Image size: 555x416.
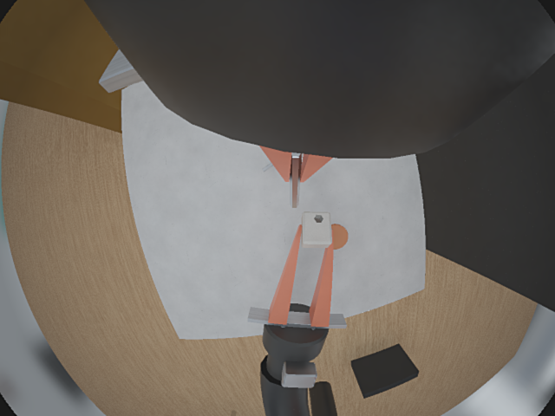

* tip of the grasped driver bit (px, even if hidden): x=294, y=204
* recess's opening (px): x=318, y=218
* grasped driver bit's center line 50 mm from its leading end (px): x=295, y=174
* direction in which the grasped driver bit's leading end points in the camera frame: [0.06, 0.41, 0.91]
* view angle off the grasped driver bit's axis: 25.0 degrees
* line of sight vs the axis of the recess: 23.2 degrees
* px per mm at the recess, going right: 1.1
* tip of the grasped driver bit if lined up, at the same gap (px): x=319, y=218
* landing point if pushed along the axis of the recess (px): x=294, y=205

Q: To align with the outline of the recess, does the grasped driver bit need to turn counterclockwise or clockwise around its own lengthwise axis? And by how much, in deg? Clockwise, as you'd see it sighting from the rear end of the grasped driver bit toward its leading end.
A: Unclear from this view: somewhere between 25.0 degrees clockwise and 4.0 degrees counterclockwise. A closer look or another angle would help.

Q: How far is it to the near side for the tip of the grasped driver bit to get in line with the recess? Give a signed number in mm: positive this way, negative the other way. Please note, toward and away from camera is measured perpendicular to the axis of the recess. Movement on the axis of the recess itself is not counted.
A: 6.2

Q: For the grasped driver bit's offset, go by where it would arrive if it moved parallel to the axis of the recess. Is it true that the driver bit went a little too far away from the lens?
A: Yes

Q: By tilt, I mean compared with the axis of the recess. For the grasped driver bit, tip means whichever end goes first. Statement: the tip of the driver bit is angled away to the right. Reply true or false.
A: true

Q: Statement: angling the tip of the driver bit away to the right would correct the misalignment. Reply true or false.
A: false
